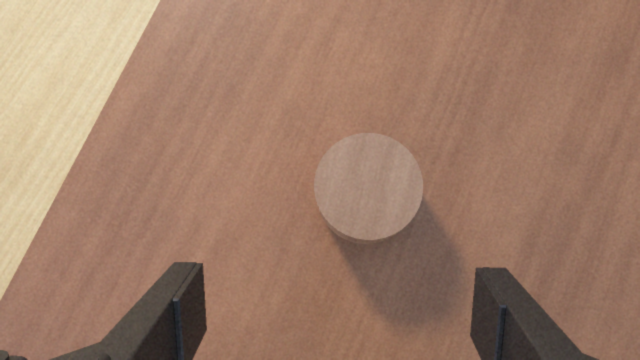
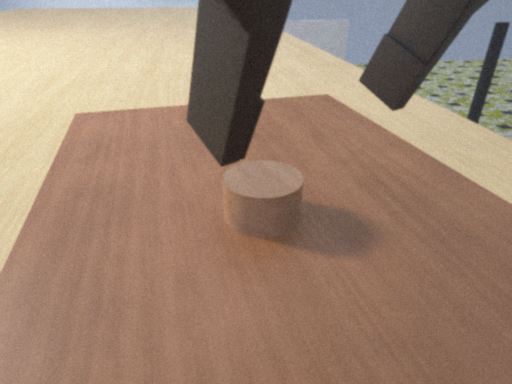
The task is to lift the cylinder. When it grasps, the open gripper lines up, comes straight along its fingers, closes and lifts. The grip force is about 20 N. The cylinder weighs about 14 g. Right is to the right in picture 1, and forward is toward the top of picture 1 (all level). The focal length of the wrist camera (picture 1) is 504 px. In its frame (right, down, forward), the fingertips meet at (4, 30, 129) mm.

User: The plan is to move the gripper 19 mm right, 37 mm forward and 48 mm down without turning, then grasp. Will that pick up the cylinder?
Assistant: Yes

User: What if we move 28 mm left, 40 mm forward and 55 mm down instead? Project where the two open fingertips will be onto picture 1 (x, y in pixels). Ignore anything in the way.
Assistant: (174, 182) and (353, 184)

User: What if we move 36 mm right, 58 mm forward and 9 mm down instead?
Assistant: (344, 92) and (579, 93)

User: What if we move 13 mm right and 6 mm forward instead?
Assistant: (257, 271) and (523, 275)

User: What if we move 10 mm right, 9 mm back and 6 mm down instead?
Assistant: (245, 329) and (505, 335)

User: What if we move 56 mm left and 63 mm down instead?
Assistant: (101, 290) and (278, 293)

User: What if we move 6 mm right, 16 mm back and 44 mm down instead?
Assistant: (254, 340) and (457, 345)

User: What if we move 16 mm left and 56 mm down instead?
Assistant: (202, 290) and (388, 293)
